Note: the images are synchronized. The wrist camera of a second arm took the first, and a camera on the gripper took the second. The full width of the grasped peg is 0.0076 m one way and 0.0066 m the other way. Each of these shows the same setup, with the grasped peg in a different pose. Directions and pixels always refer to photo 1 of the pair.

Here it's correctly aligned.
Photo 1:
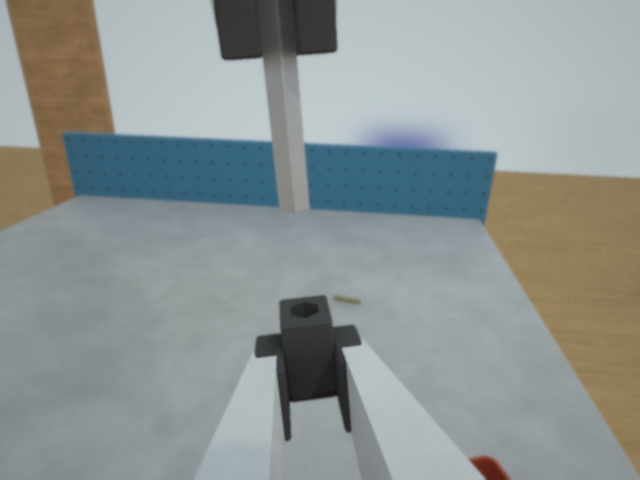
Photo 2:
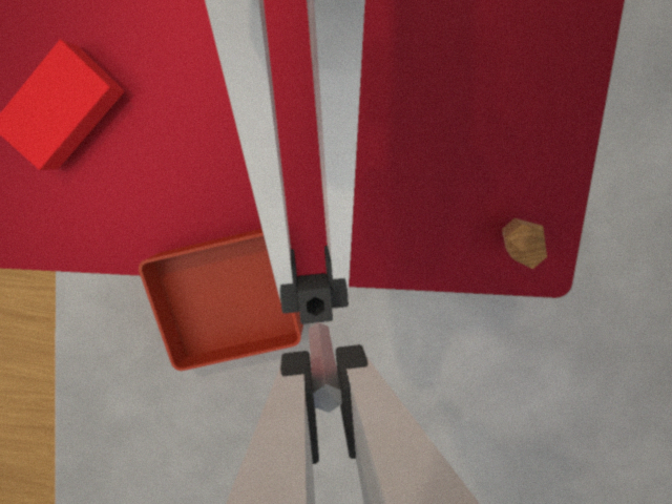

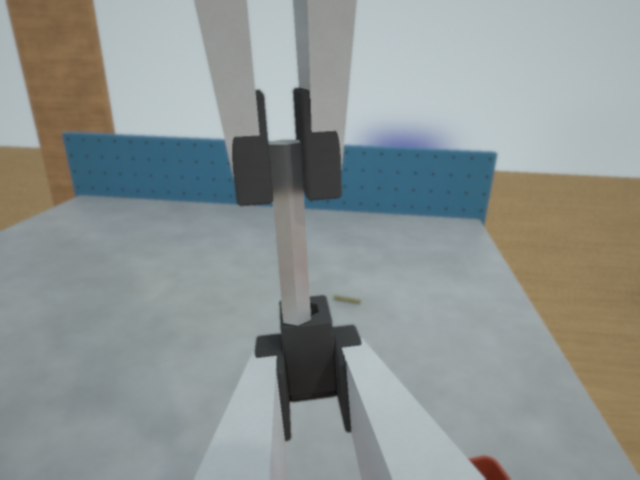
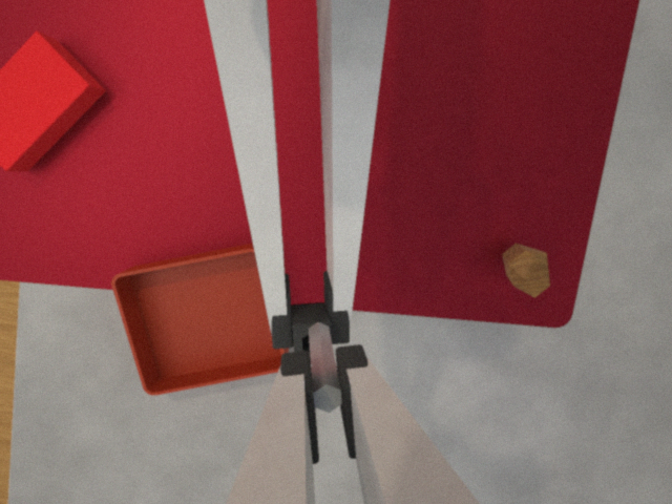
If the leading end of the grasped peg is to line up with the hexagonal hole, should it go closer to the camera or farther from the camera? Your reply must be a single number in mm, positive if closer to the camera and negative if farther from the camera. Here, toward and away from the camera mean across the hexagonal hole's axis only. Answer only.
-3.5

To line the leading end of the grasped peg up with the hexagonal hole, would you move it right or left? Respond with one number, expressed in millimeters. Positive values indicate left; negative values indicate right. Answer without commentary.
-2.1

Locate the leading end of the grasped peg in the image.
[296, 317]

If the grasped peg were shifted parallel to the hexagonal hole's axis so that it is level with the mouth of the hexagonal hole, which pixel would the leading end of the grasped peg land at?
[296, 318]

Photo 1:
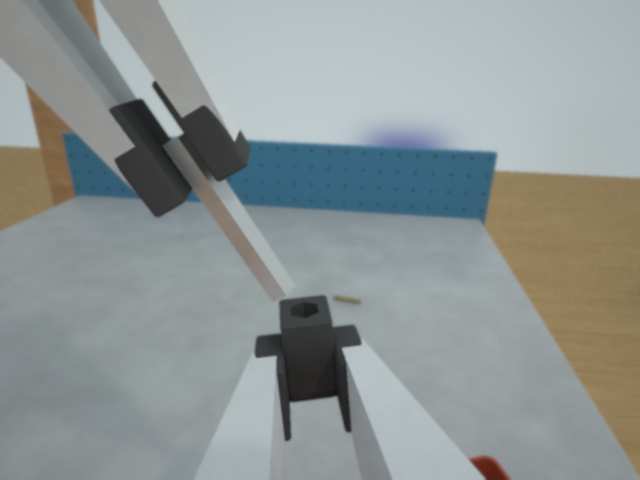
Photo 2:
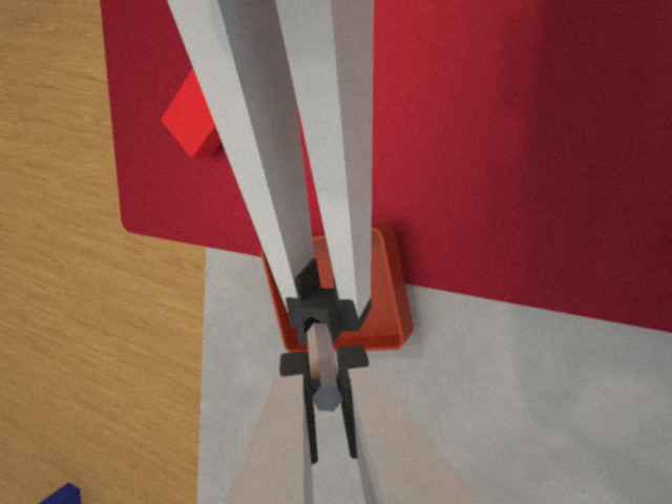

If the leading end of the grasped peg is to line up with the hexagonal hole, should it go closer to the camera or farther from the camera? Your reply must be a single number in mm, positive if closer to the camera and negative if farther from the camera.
-1.0

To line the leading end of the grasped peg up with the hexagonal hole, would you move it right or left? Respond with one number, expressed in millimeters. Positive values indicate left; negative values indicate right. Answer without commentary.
-5.0

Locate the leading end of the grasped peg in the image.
[281, 290]

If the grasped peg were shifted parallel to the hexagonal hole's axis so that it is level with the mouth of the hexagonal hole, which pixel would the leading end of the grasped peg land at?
[284, 314]

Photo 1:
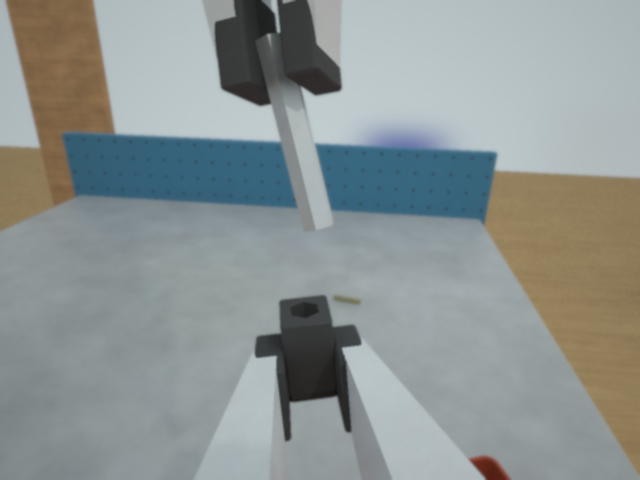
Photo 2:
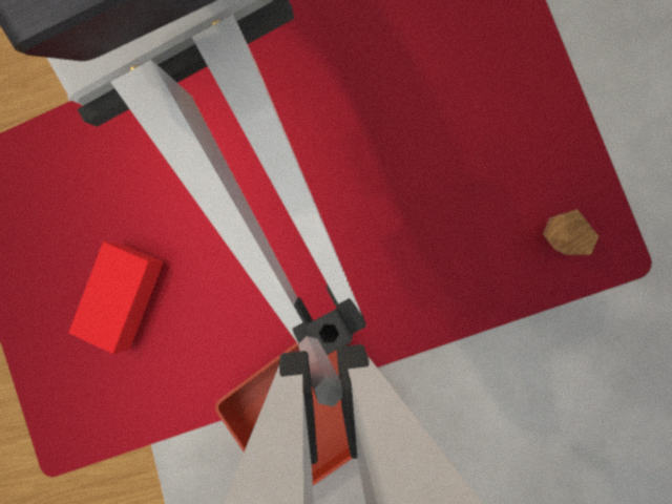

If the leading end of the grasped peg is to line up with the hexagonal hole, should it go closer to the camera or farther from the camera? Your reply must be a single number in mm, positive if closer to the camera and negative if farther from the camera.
0.2

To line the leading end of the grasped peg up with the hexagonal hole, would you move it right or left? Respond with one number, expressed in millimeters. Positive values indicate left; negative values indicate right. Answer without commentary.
5.2

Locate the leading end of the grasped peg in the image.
[318, 227]

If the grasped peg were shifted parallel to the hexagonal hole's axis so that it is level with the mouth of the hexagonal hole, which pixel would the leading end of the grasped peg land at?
[325, 307]
